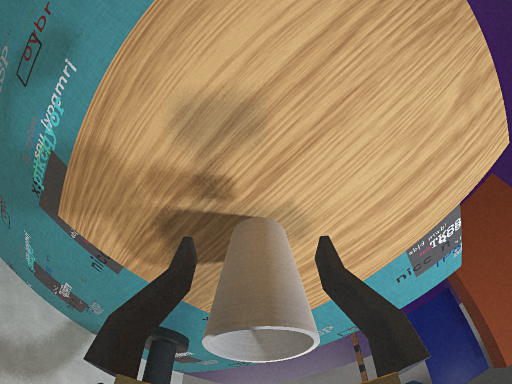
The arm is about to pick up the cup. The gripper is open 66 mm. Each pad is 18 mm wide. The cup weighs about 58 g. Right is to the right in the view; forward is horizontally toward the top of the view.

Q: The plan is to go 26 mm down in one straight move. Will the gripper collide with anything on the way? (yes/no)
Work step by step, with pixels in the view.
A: Path of the gripper's tip: (256, 250) to (255, 220)
Height above the table: 59 mm to 34 mm
Nothing is in the way.
Answer: no
